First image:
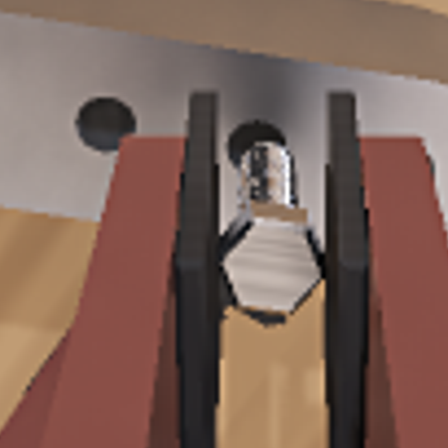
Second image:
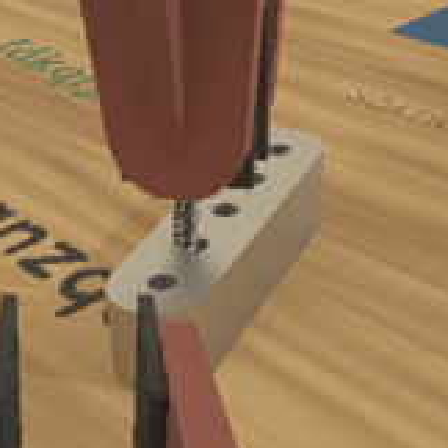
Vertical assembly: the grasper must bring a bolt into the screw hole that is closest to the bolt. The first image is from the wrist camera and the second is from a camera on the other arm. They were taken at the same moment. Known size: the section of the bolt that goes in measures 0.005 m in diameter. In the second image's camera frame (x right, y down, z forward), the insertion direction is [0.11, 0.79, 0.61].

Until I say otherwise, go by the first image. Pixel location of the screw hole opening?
(256, 148)
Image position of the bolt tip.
(267, 166)
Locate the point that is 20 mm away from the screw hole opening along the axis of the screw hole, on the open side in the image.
(254, 259)
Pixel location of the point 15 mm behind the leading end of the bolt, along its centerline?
(270, 233)
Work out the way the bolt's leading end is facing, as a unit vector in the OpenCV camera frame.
[-0.02, -0.40, 0.92]
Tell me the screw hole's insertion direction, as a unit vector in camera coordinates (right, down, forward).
[0.00, -0.48, 0.88]
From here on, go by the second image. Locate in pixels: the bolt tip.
(184, 244)
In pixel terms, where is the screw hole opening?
(194, 244)
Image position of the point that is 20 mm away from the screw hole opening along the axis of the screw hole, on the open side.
(189, 143)
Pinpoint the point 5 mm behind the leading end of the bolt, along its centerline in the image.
(185, 221)
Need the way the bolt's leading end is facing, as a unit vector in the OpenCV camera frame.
[0.03, 0.76, 0.65]
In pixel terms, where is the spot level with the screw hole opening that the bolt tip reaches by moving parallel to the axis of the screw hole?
(184, 246)
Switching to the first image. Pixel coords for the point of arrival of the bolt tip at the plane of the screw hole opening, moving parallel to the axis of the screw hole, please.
(267, 164)
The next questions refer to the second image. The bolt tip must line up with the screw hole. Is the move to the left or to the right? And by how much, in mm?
1.8 mm right
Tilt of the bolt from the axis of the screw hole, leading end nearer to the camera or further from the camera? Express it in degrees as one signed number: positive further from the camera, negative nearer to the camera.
3
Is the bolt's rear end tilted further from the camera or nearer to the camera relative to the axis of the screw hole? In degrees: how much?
3° nearer
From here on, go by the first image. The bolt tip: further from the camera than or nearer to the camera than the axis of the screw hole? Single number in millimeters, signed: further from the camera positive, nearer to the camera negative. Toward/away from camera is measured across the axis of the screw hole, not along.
1.6
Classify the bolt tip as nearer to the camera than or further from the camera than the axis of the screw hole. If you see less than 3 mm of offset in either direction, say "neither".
neither
